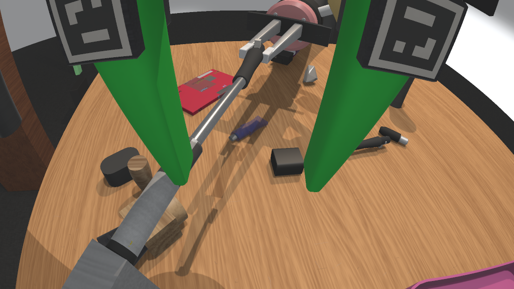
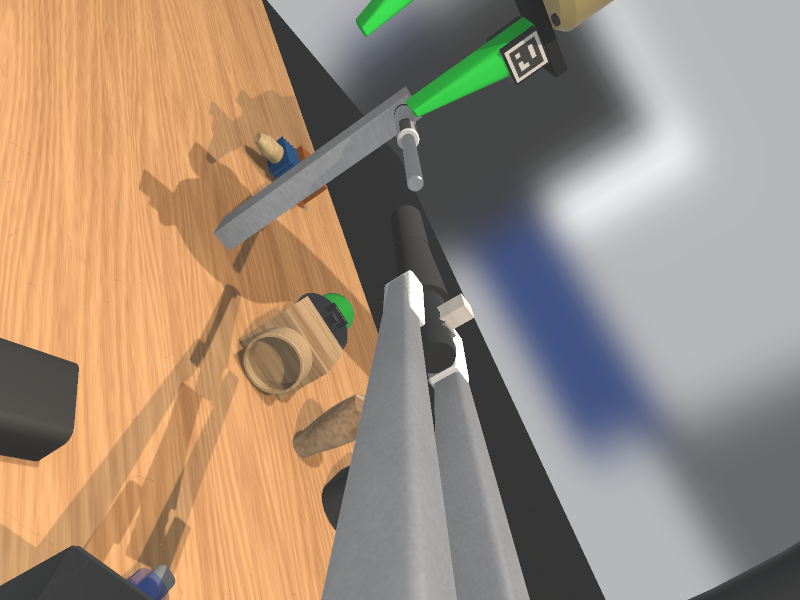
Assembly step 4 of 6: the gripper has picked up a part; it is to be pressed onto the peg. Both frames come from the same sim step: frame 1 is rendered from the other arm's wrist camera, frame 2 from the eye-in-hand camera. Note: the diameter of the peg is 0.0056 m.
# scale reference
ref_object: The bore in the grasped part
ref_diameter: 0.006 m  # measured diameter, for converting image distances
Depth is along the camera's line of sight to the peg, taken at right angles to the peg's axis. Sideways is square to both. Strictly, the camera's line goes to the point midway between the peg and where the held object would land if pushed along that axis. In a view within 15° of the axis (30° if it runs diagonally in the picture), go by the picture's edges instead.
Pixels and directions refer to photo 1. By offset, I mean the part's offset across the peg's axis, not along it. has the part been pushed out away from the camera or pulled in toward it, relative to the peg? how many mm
pushed out away from the camera, 8.7 mm

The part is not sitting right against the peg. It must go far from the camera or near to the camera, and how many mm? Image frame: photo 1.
Near to the camera, by 8.7 mm.

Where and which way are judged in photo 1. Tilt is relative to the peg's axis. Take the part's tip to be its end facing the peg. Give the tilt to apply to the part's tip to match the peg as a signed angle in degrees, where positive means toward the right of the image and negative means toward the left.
-5°

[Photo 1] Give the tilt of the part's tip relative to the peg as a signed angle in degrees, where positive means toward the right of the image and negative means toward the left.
+5°
